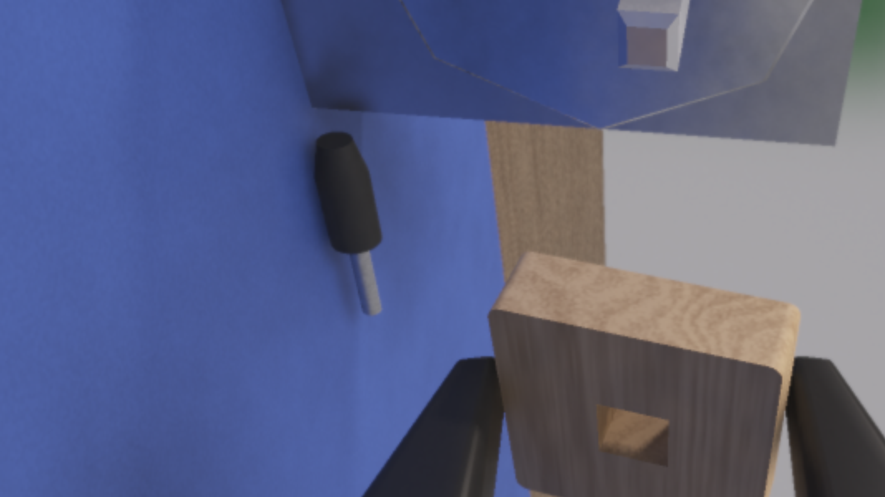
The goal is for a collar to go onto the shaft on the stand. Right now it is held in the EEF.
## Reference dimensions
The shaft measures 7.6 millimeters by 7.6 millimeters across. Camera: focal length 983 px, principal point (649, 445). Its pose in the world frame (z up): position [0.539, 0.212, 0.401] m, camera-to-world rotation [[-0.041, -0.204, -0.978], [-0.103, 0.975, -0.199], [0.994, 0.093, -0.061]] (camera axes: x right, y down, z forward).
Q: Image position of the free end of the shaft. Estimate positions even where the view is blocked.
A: (646, 46)
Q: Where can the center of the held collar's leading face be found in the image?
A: (656, 375)
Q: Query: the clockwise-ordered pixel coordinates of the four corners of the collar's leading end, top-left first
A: (520, 247), (803, 303), (773, 484), (543, 430)
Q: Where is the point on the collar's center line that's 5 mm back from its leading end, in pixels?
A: (644, 406)
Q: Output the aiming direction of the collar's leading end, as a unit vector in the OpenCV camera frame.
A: [0.28, -0.75, 0.60]
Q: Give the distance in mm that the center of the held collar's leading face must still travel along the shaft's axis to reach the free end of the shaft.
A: 37 mm
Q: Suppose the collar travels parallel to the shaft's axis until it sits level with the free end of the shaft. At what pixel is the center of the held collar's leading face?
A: (685, 179)
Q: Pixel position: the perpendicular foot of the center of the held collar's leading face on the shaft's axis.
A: (605, 241)
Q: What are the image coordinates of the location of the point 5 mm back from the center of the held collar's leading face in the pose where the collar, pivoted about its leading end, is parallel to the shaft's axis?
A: (652, 408)
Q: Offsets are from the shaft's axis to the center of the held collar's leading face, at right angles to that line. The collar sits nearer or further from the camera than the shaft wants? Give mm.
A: Further, 18 mm.
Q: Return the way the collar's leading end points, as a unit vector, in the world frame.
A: [-0.45, -0.88, 0.18]
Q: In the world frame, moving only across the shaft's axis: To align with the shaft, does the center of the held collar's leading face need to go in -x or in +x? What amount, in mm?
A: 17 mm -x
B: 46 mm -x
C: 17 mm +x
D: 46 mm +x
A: C
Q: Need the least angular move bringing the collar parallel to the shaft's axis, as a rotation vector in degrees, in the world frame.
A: [9, -5, 0]
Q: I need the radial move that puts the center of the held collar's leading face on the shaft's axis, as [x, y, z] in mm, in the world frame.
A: [17.0, -8.6, -5.5]
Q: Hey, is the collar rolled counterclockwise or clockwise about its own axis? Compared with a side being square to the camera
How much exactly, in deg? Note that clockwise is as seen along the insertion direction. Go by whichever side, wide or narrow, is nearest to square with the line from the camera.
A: counterclockwise, 14 degrees
